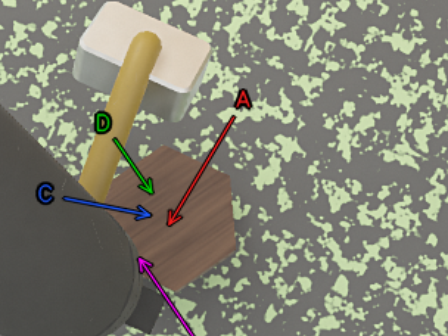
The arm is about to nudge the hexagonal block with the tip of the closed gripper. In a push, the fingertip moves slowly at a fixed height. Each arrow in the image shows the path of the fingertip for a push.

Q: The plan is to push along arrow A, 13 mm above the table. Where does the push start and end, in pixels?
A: From (233, 117) to (169, 224)

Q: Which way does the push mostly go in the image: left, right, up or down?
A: down

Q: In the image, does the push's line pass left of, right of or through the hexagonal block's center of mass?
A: Through it

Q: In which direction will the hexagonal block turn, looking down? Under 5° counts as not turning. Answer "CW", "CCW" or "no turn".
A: no turn
